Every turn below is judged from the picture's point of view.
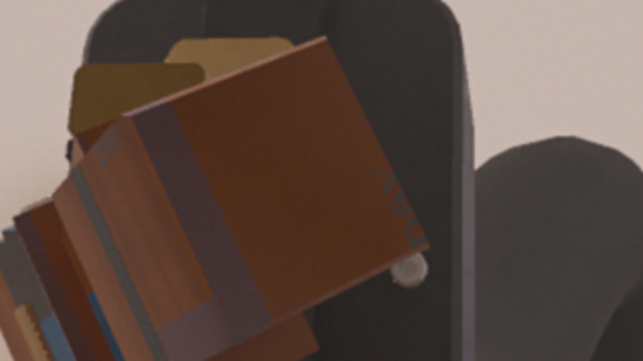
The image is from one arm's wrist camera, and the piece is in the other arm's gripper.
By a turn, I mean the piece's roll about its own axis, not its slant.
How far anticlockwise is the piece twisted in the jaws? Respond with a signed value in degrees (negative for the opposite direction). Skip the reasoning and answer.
31

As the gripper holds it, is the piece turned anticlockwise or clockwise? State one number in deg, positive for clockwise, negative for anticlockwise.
-31
